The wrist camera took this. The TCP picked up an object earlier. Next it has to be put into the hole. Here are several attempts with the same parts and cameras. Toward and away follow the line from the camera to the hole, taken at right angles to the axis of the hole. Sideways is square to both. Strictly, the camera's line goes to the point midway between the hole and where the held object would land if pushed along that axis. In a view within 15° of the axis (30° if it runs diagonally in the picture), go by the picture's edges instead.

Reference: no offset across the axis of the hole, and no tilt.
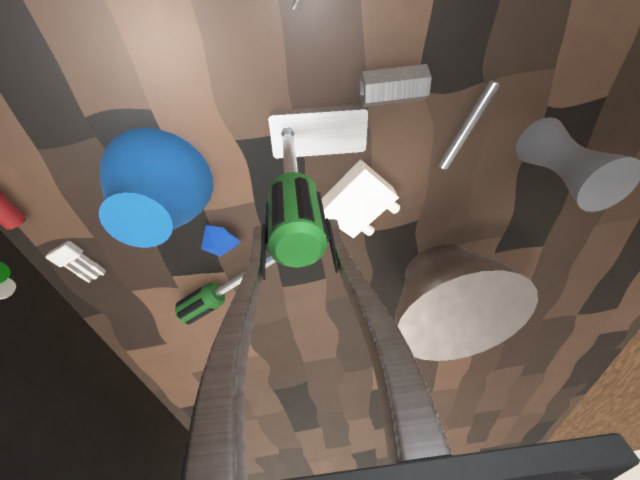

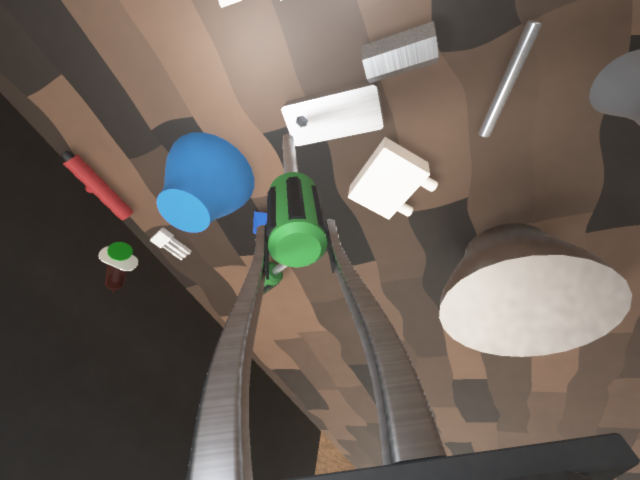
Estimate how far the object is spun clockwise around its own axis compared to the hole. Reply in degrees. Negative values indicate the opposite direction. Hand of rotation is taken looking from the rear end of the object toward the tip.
-4.3

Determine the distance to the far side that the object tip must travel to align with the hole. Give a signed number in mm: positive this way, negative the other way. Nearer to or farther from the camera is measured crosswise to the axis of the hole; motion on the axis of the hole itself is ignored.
-3.6
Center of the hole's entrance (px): (301, 121)

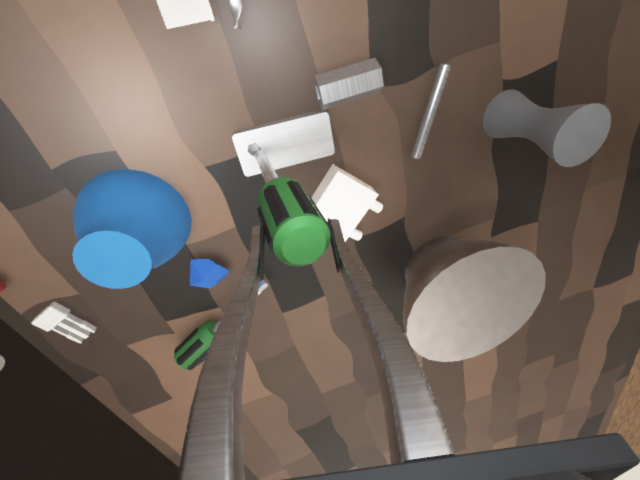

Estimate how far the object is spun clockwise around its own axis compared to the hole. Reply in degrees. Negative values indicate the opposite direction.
11.8

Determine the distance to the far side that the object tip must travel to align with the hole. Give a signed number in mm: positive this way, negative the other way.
-2.3
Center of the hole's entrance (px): (254, 149)

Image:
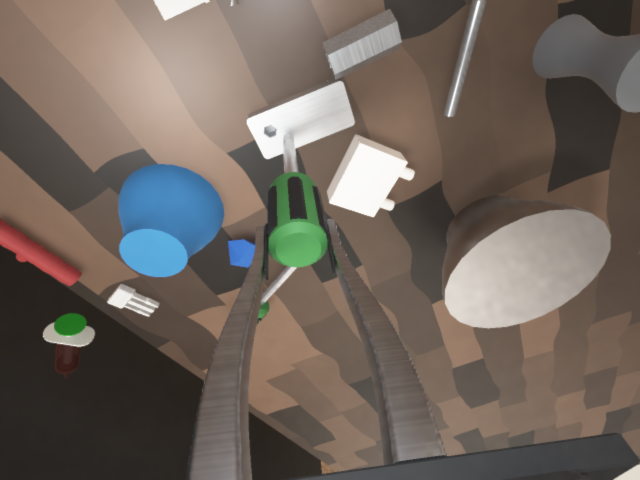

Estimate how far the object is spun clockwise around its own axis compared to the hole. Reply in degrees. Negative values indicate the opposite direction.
1.4

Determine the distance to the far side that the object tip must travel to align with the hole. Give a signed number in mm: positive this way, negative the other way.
-2.5
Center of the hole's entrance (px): (270, 131)

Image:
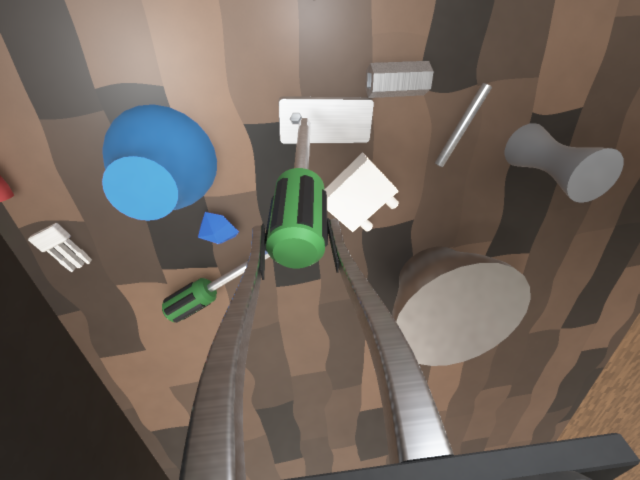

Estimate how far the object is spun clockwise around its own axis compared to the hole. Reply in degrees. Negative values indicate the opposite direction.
-4.5

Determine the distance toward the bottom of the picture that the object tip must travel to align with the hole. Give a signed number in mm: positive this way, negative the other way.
2.7
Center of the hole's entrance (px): (296, 118)
